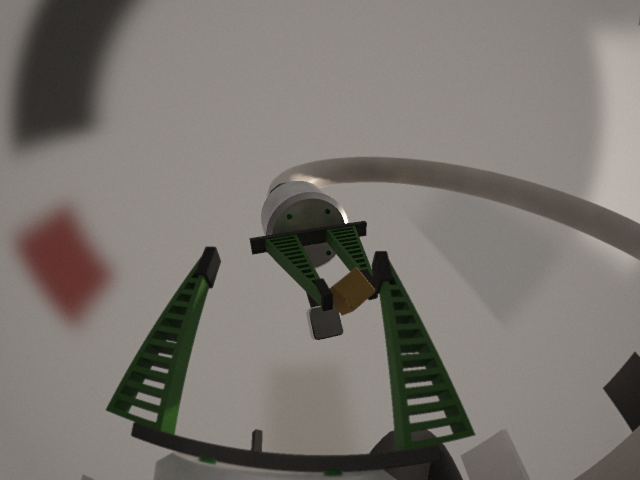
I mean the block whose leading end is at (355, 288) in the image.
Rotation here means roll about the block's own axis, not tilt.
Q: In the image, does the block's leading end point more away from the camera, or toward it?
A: toward
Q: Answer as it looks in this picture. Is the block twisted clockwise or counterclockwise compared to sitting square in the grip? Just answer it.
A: counterclockwise
